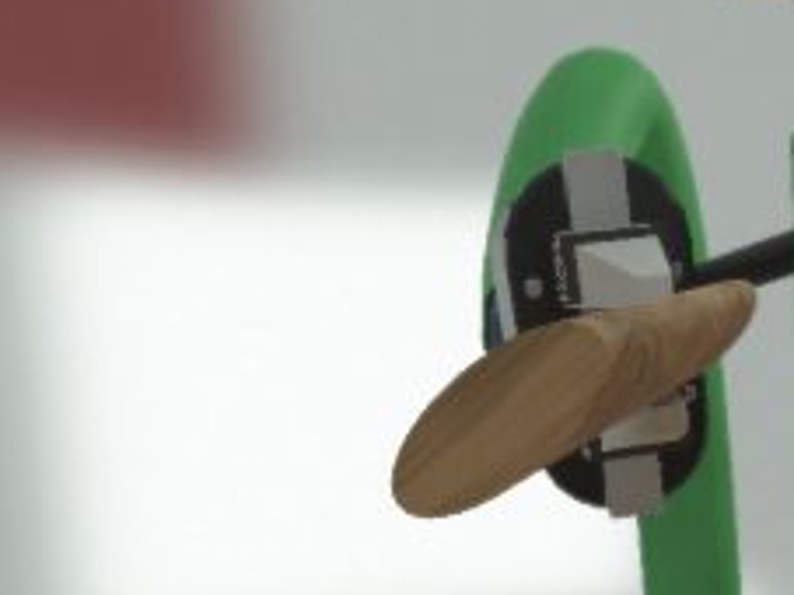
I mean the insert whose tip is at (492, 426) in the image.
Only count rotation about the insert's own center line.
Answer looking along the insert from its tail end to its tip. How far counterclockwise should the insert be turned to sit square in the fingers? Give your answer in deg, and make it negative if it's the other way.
31

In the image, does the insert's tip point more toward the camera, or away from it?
Toward

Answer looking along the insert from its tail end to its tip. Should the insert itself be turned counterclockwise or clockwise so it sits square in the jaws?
Counterclockwise
